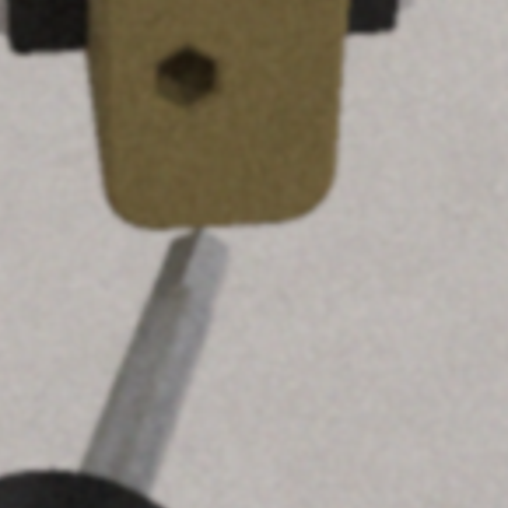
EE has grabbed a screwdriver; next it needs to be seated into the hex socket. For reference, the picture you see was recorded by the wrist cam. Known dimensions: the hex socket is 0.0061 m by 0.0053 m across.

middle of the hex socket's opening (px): (186, 81)
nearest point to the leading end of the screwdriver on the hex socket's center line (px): (207, 182)
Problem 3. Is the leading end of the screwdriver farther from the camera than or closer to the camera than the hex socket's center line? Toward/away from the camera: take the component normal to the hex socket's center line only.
farther
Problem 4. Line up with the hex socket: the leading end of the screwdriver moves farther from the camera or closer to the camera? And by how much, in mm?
7 mm closer
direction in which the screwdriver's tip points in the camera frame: [0.27, -0.62, 0.73]
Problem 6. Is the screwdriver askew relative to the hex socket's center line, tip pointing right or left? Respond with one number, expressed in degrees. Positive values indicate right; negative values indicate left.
+16
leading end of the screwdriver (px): (200, 255)
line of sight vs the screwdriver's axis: 31°
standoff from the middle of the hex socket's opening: 19 mm
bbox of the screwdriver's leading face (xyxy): [170, 227, 230, 284]
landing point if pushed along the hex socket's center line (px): (179, 151)
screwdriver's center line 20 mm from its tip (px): (153, 380)
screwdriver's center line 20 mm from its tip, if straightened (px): (226, 385)
